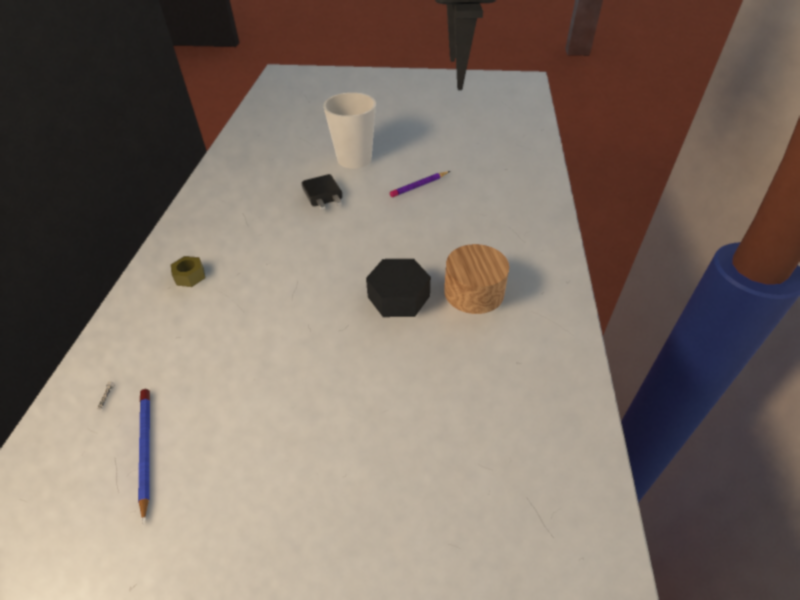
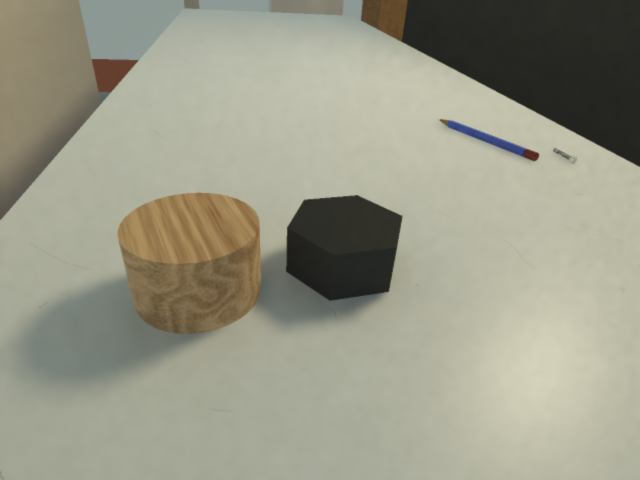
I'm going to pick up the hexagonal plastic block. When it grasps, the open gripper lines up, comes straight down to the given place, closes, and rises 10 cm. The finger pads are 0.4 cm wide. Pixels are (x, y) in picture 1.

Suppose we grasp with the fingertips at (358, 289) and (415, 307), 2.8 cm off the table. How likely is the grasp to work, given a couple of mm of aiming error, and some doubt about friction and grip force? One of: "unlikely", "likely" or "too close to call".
unlikely
